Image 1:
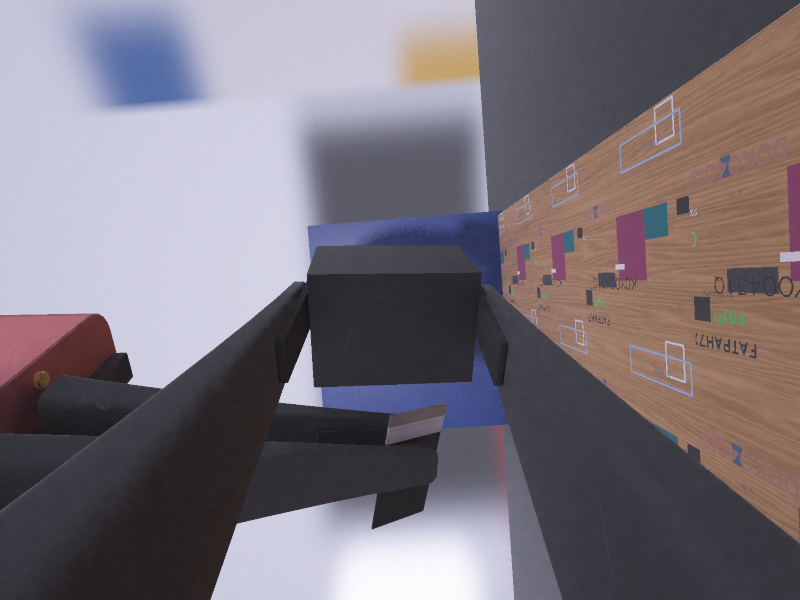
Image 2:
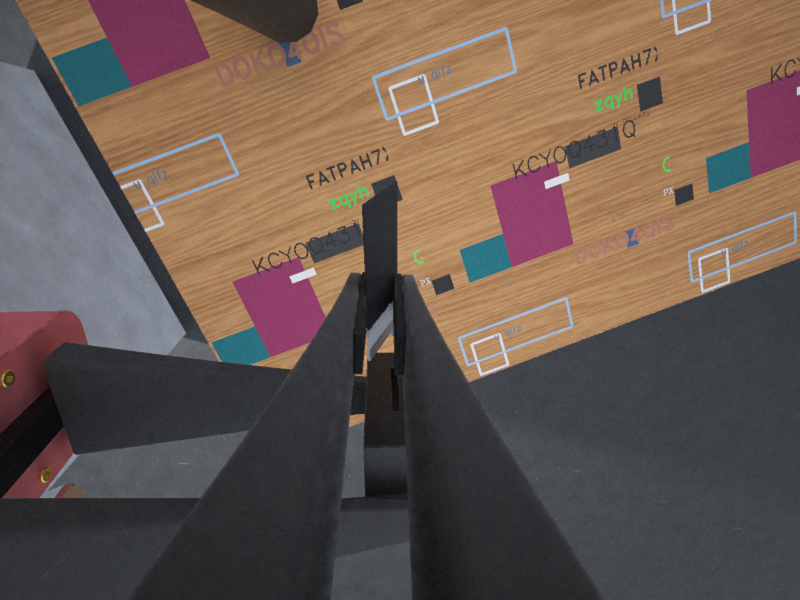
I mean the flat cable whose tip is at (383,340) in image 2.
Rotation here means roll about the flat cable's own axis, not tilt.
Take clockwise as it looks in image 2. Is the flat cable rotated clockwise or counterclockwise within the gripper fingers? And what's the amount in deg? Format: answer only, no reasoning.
23° clockwise

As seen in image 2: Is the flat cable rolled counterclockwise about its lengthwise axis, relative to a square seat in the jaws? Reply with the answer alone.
no

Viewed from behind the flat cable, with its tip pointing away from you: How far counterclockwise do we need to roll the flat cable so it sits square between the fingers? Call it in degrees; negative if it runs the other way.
23

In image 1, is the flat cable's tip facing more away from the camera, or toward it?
toward

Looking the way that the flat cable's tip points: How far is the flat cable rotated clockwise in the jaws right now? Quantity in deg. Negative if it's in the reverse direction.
23

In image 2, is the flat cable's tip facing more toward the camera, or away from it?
away
